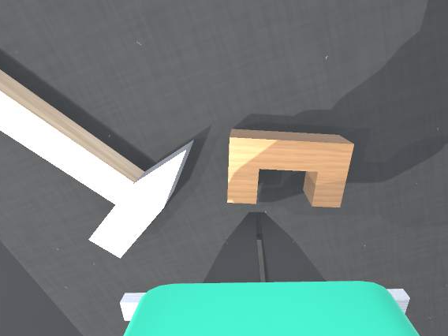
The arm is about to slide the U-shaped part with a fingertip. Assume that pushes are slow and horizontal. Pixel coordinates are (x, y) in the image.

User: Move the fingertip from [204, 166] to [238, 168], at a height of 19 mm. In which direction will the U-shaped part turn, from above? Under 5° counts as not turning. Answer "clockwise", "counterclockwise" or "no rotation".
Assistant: no rotation
